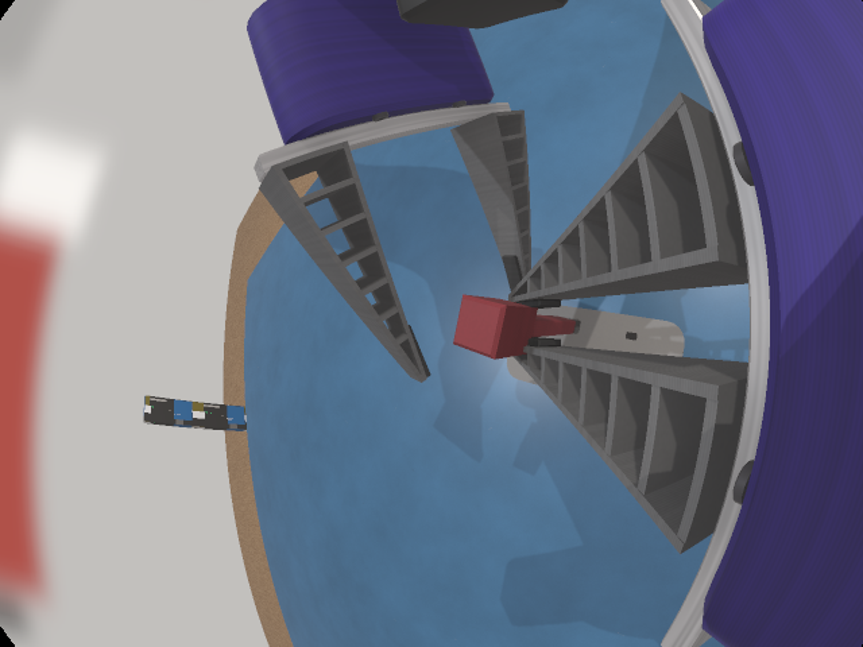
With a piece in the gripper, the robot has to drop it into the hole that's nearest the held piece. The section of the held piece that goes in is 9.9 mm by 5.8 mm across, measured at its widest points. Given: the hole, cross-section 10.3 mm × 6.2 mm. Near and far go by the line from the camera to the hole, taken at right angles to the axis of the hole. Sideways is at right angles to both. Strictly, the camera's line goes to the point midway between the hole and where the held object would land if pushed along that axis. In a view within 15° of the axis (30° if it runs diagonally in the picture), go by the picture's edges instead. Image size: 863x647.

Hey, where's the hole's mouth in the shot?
x=568, y=325
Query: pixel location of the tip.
x=564, y=324
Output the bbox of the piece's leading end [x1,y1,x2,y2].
[553, 316, 575, 333]
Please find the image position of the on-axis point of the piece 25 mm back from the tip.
x=541, y=325
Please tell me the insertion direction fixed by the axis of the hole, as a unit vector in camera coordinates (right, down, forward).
[0.65, 0.18, 0.73]
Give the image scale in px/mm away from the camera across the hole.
2.0
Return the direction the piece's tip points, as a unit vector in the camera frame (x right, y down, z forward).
[0.66, 0.00, 0.75]
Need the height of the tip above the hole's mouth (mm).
11.3
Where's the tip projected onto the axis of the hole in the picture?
x=560, y=320
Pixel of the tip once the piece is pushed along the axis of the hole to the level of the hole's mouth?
x=572, y=329
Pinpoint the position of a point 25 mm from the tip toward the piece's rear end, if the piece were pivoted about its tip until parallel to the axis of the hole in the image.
x=541, y=312
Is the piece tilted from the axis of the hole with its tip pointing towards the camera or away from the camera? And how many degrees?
5° away
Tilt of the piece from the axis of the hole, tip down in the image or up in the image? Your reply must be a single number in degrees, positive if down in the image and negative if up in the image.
-9
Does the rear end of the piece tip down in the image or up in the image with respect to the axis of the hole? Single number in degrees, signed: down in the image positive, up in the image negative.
9
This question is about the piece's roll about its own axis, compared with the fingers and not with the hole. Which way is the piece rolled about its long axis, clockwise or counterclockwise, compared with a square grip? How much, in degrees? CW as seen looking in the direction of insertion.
14° clockwise
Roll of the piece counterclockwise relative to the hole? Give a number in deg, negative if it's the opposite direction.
-5
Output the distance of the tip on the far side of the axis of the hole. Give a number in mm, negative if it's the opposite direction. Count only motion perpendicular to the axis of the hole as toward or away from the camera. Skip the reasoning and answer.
-2.5
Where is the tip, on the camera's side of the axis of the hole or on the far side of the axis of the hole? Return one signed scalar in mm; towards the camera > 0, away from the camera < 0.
2.5
